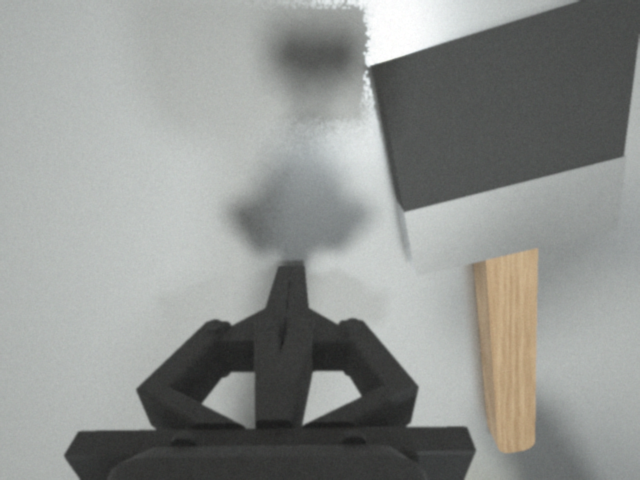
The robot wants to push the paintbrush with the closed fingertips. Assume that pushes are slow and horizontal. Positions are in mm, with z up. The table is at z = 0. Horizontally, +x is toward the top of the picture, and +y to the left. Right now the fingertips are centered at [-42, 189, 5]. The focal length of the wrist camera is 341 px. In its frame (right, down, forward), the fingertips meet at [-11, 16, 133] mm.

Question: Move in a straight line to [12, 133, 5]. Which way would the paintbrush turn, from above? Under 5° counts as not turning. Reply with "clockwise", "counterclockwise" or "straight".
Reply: clockwise

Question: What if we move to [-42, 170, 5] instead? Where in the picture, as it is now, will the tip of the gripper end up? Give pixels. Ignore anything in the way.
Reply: [340, 279]

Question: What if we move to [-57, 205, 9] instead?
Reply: [251, 317]

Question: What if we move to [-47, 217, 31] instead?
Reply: [201, 338]
